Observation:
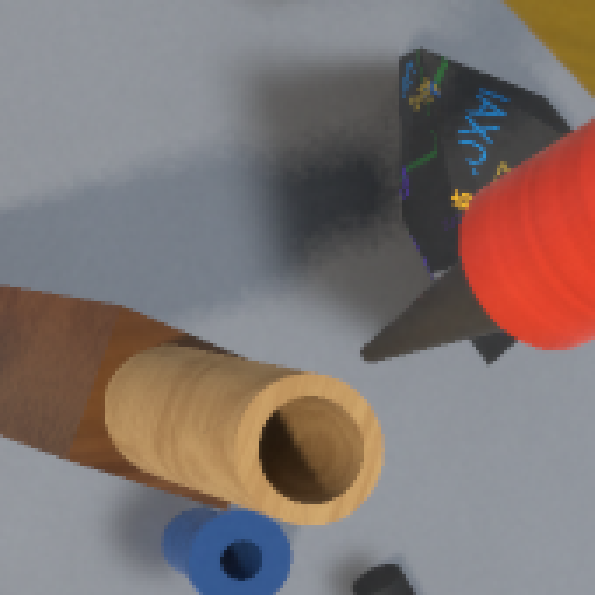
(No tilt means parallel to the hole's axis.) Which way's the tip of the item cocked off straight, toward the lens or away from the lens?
Away
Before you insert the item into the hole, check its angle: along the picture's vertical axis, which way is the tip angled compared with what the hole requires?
Down
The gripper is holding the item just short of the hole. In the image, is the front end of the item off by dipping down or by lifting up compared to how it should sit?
down
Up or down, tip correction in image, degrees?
Up 19°
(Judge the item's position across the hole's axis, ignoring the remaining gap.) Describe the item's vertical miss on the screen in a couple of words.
Too far up
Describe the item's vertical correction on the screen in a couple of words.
Move it down
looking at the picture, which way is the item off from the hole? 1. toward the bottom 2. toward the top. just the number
2
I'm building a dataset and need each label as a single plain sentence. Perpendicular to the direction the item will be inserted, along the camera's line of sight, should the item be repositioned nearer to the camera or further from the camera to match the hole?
It should be repositioned nearer to the camera.
